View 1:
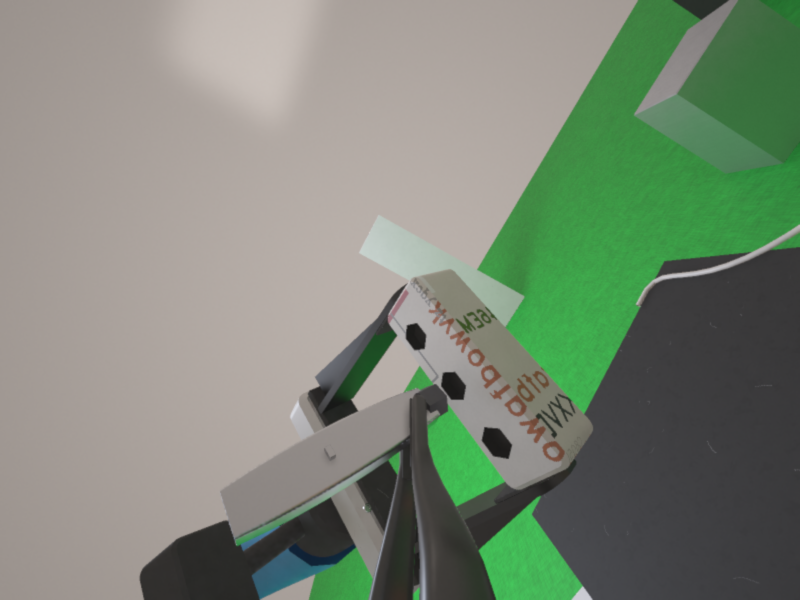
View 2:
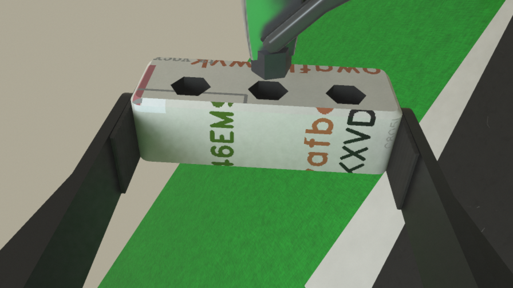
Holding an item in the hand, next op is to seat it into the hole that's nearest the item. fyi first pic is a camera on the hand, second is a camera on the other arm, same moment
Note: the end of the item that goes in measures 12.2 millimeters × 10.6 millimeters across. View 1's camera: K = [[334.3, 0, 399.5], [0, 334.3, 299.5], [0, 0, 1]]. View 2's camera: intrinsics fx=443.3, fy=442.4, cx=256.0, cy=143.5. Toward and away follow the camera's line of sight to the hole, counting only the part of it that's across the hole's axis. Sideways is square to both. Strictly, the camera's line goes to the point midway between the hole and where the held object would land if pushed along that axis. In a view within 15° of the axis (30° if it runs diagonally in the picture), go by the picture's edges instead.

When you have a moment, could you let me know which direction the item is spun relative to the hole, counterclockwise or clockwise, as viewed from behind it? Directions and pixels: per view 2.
Counterclockwise
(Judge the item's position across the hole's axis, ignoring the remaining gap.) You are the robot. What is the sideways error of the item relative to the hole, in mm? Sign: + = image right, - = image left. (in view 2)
+0.6 mm
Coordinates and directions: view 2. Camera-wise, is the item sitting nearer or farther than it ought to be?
nearer
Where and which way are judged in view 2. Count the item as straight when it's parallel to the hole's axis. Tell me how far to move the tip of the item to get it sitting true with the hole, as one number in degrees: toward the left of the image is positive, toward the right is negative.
2.9°
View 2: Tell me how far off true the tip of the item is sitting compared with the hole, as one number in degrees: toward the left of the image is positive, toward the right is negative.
-2.9°
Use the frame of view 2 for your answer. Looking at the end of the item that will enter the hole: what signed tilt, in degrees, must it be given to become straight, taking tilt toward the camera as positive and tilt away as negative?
5.7°
